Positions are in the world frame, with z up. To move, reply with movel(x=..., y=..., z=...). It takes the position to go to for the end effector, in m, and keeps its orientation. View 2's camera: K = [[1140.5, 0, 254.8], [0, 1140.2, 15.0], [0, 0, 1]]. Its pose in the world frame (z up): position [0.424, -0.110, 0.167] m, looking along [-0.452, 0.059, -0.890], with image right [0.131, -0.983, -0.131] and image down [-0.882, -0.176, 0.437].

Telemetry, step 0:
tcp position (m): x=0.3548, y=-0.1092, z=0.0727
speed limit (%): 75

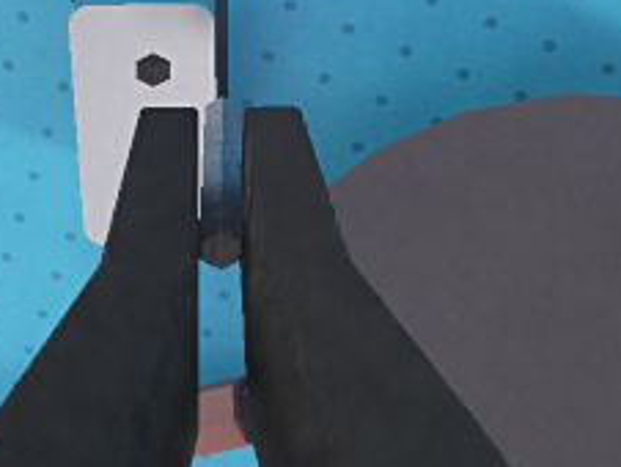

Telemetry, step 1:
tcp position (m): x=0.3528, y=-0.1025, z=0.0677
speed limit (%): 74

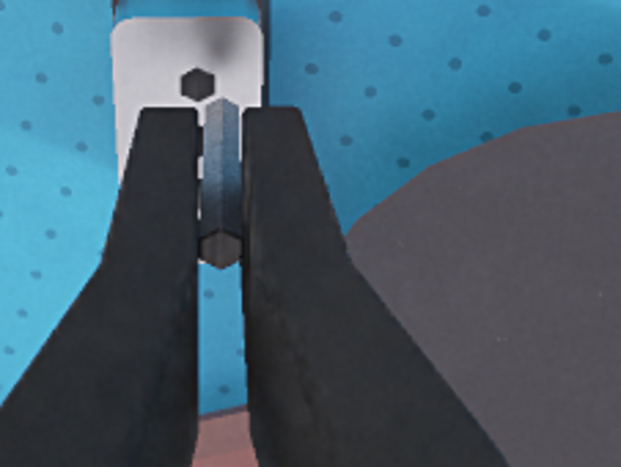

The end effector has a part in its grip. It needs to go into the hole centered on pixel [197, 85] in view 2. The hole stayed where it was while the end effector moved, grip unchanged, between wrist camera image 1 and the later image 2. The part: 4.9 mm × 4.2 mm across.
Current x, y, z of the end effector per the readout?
x=0.3528, y=-0.1025, z=0.0677
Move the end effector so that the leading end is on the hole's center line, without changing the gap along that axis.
movel(x=0.3525, y=-0.0996, z=0.0682)
